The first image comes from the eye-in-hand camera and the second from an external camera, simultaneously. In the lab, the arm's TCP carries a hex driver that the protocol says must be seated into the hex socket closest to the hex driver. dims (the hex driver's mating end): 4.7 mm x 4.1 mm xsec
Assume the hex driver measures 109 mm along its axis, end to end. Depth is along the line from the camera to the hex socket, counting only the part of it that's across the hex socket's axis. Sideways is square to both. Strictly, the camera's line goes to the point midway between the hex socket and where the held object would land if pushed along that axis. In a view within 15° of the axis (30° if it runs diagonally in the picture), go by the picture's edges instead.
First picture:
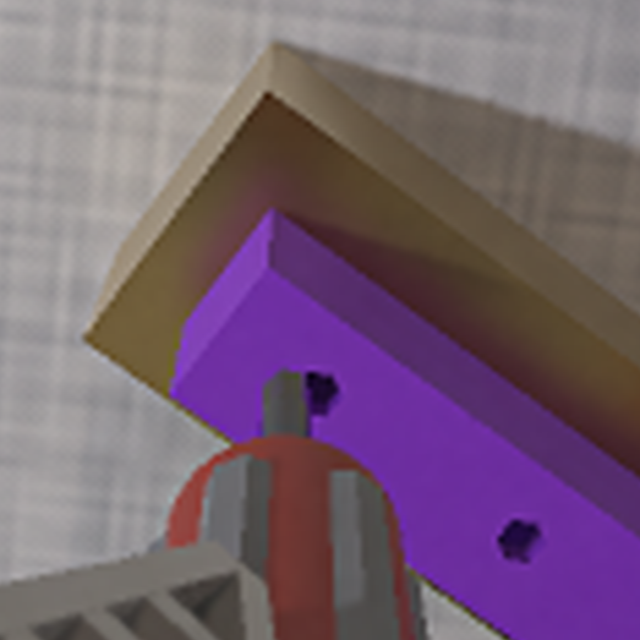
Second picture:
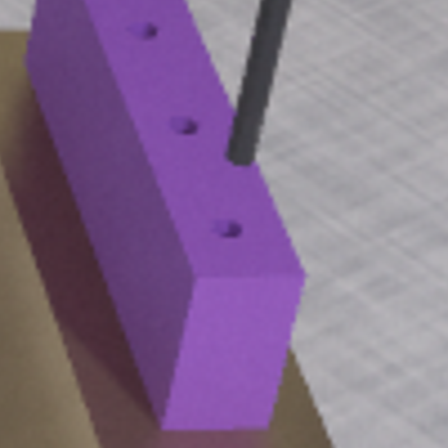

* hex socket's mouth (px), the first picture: [317, 394]
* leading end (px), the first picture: [287, 389]
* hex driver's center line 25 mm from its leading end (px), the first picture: [285, 467]
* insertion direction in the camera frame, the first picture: [0.01, -0.29, 0.96]
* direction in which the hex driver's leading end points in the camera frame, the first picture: [0.01, -0.29, 0.96]
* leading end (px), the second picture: [239, 159]
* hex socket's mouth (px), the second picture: [225, 228]
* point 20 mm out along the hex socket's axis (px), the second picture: [248, 129]
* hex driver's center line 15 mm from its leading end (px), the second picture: [257, 83]
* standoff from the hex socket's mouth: 1.87 cm
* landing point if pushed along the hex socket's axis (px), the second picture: [218, 251]
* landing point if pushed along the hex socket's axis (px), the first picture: [288, 341]

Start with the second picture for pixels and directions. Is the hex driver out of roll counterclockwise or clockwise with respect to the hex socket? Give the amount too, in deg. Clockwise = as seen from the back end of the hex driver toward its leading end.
Can't tell exactly from this view: somewhere between 18° clockwise and 13° counterclockwise. A closer look or another angle would help.

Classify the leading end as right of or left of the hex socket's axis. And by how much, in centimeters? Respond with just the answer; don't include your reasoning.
0.03 cm left

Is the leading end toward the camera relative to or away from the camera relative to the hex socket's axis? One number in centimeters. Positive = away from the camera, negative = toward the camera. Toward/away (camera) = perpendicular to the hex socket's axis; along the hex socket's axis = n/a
-0.68

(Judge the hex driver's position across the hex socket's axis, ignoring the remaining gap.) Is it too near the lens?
Yes
